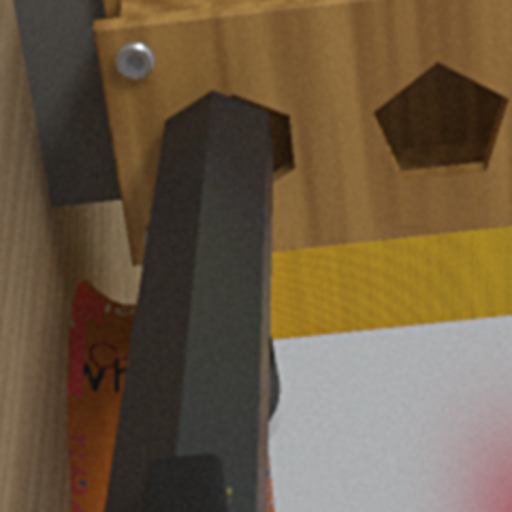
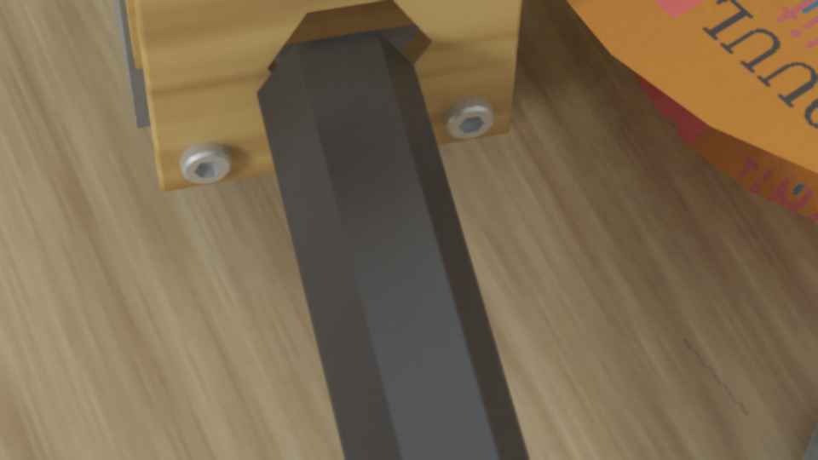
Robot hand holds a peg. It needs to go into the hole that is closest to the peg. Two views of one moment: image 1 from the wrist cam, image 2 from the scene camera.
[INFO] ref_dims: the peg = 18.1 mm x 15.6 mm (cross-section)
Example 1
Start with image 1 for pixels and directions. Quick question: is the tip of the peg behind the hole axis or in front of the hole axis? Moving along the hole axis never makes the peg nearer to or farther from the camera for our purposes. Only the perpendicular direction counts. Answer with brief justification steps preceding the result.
Image 1: tip at (219, 141), hole at (240, 147)
Image 2: tip at (335, 79), hole at (350, 54)
Let g be the gap along the axis, d the offset away from image 1's camera, and s the offset to the right in image 1
s ≈ -3.1 mm
In image 1 it looks -1.1 mm out along the axis: 0.49 g + 0.87 d + 0.01 s = -1.1
In image 2 it looks 2.2 mm out along the axis: 0.77 g + 0.15 d - 0.62 s = 2.2
Solving: g = 0.7 mm, d = -1.6 mm
Answer: In front
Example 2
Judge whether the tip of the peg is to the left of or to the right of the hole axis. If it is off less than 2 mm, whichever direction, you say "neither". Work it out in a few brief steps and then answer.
Tip at (219, 141), hole at (240, 147)
Gap along the axis ≈ 0.6 mm
Pushed straight in, it lands at (219, 139)
Its miss has a component of 20.2 px to the left
Scale that way ≈ 6.51 px/mm
Offset = 20.2 / 6.51 = 3.1 mm
Answer: Left
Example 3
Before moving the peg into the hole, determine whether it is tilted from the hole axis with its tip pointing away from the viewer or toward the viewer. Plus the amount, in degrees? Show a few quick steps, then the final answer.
If it were straight, the peg would be seen about 29° from end-on
It's seen about 30° from end-on
Its rear end leans 30 - 29 = 1° away from the viewer, so its tip points toward the viewer
Answer: Toward, 1°
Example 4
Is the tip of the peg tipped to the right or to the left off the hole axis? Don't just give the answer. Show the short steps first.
Tip at (219, 141)
50 mm back along its center line: (202, 344)
If it were straight, that would be at (226, 340)
The difference has a component of 24.7 px to the left
At about 8.19 px/mm, that's 24.7 / 8.19 = 3.0 mm
Its rear end leans asin(3.0 / 50) = 3° that way, so its tip points to the right
Answer: Right
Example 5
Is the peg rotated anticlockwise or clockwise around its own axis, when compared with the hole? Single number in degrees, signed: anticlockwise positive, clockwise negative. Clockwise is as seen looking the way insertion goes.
0
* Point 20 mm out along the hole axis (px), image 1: (244, 217)
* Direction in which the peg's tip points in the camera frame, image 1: [0.05, -0.41, 0.91]
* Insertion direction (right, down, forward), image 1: [-0.01, -0.40, 0.91]
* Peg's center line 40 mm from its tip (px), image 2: (418, 389)
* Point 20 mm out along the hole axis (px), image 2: (389, 196)
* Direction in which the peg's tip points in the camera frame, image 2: [-0.23, -0.83, 0.51]
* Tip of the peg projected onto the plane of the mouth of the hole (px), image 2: (334, 74)
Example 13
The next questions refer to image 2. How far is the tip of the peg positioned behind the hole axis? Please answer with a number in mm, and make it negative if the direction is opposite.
2.7
